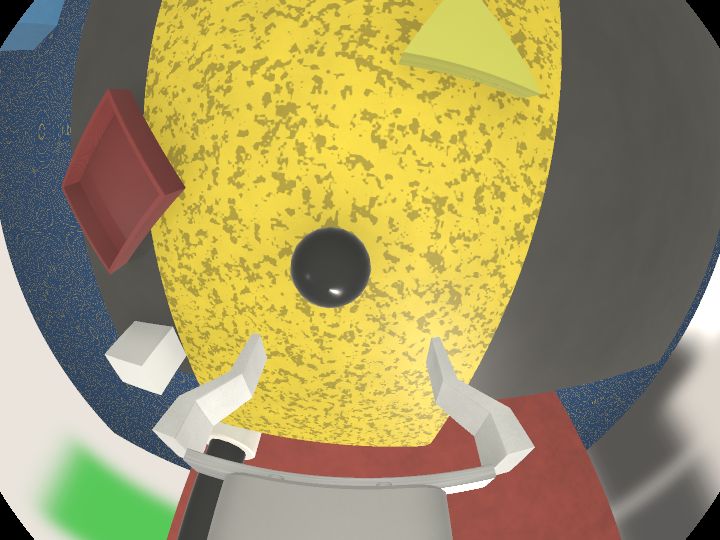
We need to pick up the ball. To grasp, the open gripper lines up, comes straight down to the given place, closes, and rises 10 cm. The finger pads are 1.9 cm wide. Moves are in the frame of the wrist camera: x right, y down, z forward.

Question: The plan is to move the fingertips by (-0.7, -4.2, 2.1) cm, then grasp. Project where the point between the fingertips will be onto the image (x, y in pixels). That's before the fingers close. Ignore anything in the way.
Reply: (334, 272)

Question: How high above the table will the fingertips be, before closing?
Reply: 2.8 cm

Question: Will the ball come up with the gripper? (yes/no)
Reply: yes

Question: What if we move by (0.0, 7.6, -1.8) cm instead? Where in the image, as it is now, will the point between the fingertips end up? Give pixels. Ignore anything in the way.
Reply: (345, 479)

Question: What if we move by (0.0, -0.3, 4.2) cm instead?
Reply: (347, 328)
